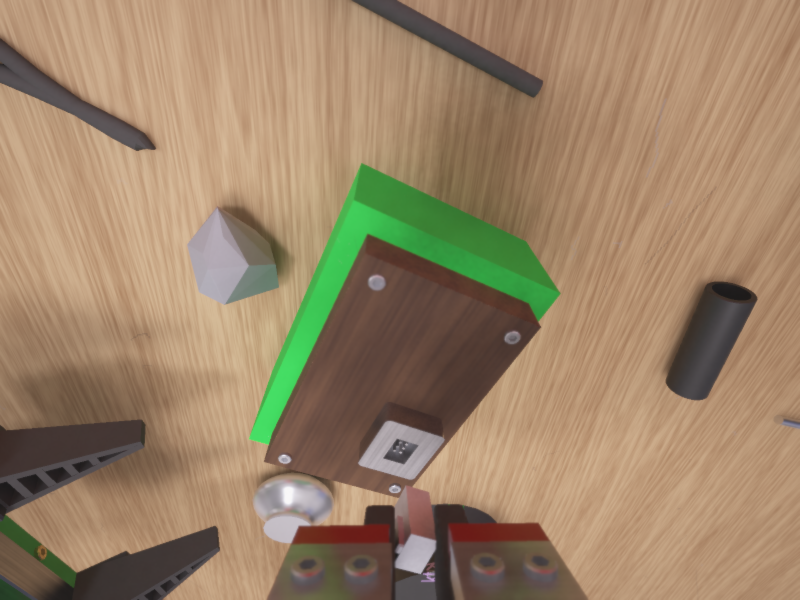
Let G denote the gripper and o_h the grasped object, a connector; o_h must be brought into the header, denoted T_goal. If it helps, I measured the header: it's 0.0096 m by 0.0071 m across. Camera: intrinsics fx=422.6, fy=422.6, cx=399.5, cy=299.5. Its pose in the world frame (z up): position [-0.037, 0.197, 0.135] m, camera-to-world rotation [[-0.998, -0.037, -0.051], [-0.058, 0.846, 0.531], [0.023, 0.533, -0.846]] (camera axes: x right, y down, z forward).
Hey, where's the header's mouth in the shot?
[400, 451]
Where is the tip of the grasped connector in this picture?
[410, 500]
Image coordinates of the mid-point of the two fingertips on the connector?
[414, 545]
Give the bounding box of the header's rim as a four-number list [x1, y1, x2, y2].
[382, 438, 418, 464]
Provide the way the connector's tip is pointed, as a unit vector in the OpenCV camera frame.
[-0.06, -0.35, 0.94]
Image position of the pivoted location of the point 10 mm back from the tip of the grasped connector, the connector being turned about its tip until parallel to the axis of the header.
[412, 539]
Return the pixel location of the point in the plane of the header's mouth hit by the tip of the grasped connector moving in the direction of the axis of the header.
[407, 448]
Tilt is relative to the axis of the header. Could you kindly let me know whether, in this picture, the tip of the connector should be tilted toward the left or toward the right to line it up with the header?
The tip should be tilted toward the right.
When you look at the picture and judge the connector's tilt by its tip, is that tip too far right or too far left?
The tip is too far left.
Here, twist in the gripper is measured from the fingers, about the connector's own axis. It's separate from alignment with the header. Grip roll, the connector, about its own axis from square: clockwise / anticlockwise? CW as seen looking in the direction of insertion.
Clockwise
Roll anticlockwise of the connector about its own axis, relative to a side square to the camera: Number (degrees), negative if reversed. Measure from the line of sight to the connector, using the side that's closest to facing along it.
-28
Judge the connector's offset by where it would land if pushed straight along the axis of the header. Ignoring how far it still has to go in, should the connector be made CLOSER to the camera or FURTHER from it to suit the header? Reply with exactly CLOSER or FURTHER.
FURTHER
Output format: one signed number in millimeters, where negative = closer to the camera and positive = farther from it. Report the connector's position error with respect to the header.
-1
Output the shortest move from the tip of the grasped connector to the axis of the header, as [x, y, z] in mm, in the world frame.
[2.0, 1.6, 0.0]
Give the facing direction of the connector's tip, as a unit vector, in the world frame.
[0.03, 0.21, -0.98]
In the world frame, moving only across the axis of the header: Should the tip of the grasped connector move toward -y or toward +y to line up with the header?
+y
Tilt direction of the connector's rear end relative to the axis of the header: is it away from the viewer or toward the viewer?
Toward
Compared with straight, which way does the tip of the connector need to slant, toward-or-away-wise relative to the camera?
Toward the camera
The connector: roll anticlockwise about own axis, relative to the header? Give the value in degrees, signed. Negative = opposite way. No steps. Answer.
2
